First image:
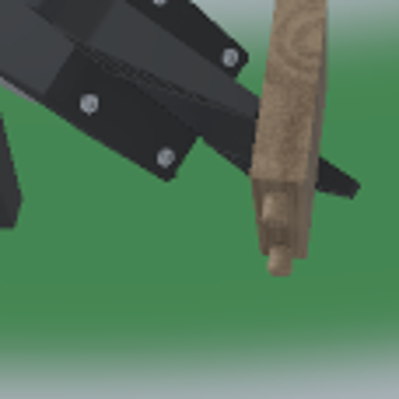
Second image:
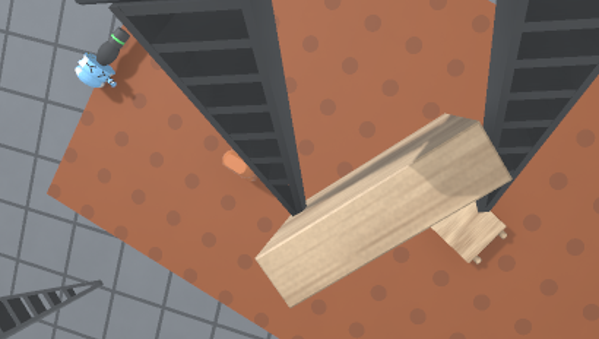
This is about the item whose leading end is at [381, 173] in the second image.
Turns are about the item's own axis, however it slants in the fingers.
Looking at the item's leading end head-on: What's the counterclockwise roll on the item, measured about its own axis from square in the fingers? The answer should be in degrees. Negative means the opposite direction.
-30
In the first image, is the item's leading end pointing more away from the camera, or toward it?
toward
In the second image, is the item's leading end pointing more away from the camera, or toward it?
away
